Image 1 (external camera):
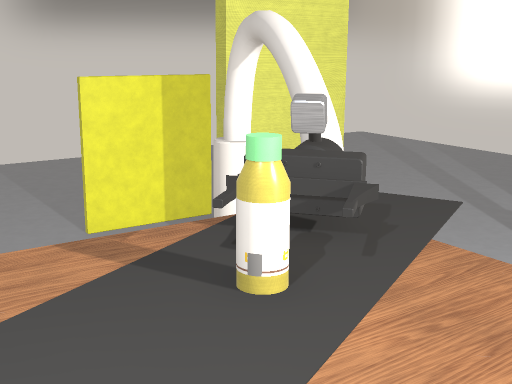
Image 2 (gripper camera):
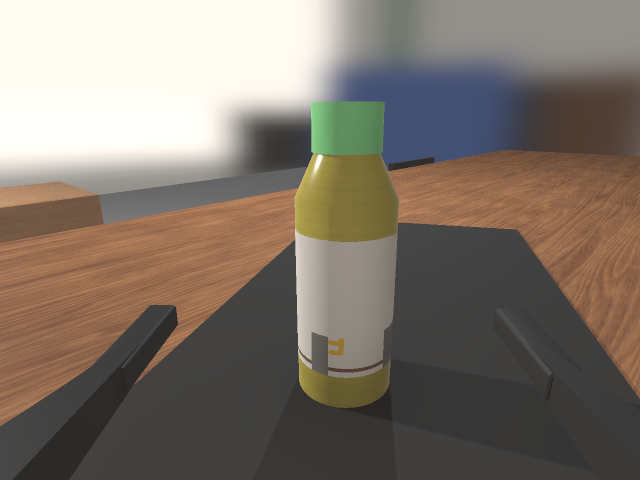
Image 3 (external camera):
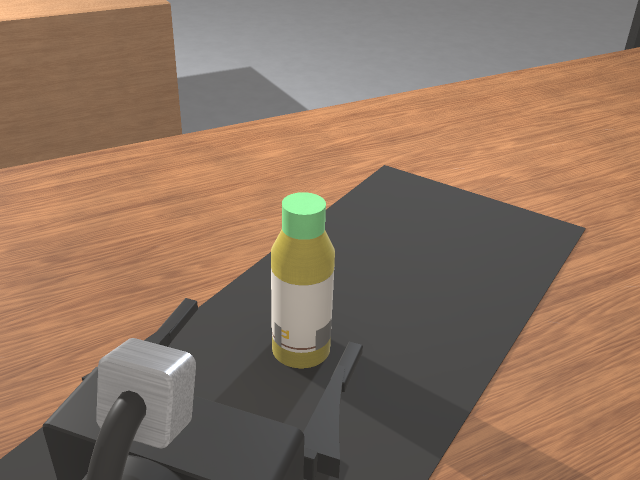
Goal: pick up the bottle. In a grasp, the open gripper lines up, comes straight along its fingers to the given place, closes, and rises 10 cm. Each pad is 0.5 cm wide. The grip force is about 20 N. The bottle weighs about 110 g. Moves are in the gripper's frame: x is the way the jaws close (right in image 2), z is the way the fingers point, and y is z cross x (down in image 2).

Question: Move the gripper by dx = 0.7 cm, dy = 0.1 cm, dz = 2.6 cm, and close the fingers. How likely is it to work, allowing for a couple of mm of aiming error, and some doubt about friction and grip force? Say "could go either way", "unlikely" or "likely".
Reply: unlikely

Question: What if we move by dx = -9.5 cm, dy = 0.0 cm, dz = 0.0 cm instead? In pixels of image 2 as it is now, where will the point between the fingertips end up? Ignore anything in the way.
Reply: (55, 314)

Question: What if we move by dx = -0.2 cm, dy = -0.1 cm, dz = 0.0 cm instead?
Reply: (326, 313)
